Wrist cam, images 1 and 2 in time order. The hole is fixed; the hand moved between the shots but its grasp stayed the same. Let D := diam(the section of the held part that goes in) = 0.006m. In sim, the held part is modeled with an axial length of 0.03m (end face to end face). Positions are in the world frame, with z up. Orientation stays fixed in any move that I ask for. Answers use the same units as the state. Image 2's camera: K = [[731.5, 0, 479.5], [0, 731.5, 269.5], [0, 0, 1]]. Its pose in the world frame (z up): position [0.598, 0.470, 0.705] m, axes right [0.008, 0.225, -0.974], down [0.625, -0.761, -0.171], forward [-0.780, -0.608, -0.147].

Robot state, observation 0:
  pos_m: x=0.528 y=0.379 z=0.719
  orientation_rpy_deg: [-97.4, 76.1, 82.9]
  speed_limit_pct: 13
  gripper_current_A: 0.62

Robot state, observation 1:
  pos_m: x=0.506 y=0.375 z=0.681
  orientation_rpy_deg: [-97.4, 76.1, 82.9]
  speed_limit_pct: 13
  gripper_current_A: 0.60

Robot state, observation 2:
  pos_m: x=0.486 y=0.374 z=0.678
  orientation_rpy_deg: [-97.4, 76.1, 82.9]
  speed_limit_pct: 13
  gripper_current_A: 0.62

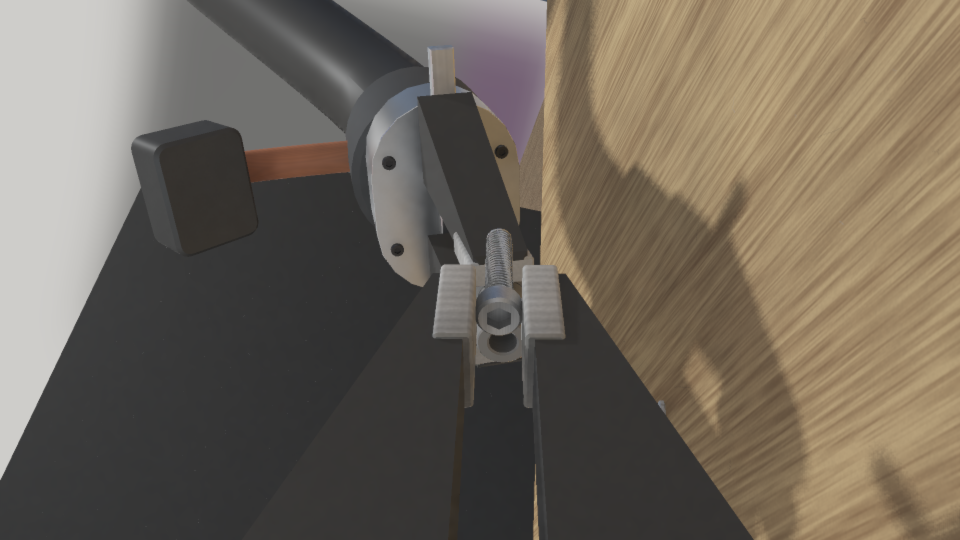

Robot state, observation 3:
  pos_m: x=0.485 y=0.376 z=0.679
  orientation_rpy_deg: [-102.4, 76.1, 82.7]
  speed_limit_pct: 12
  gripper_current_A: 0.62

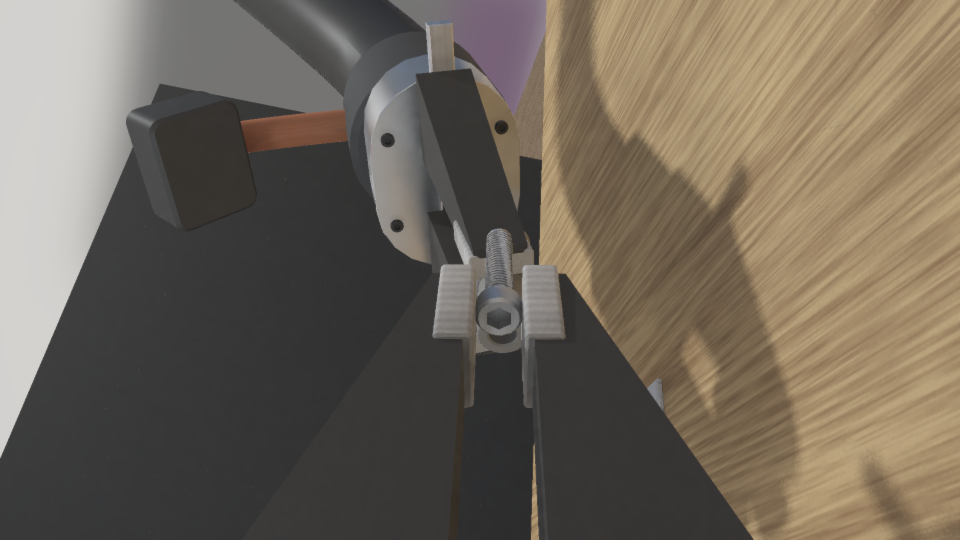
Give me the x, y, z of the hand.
x=0.485 y=0.376 z=0.679
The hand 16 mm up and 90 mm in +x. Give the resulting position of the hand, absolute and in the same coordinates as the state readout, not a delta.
x=0.575 y=0.376 z=0.695
